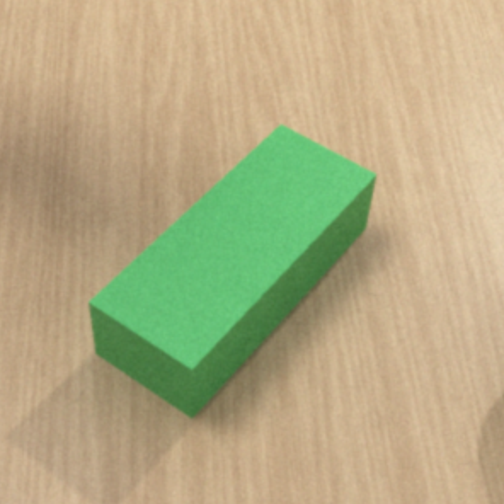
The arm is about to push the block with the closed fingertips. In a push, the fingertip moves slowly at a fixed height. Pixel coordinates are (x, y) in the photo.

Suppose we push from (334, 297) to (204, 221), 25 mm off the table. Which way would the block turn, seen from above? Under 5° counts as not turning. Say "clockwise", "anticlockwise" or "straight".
anticlockwise
